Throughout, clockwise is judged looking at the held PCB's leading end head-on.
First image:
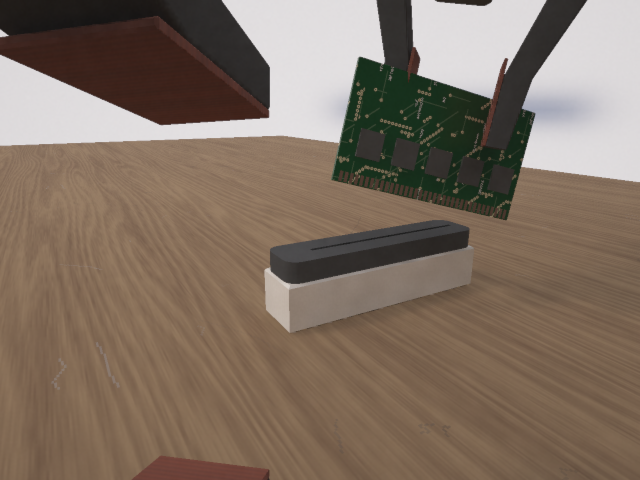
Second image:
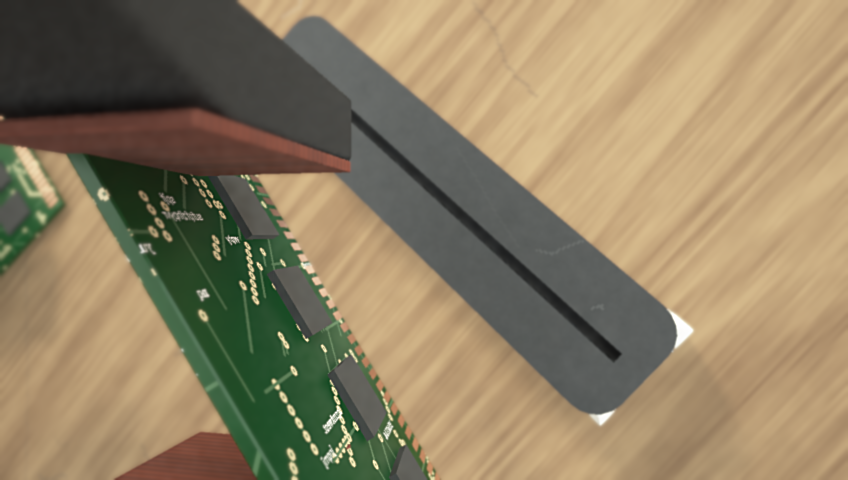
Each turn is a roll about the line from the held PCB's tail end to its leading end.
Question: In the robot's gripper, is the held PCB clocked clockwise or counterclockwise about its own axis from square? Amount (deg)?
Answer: 31.8 deg clockwise
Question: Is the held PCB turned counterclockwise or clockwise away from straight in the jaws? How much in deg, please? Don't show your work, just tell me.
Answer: 31.8 deg clockwise
